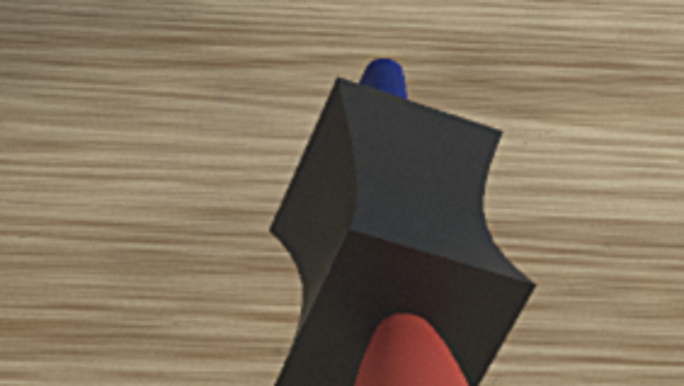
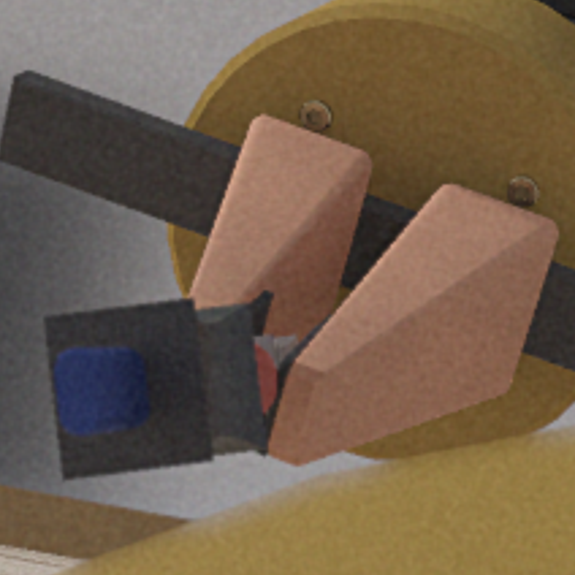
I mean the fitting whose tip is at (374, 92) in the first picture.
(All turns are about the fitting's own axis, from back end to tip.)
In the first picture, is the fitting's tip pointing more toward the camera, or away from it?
away
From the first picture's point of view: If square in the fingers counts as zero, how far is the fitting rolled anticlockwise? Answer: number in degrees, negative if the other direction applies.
-27
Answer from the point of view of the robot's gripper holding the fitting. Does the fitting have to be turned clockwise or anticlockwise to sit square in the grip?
anticlockwise
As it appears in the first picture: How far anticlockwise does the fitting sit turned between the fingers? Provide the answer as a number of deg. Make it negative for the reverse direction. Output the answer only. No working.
-27
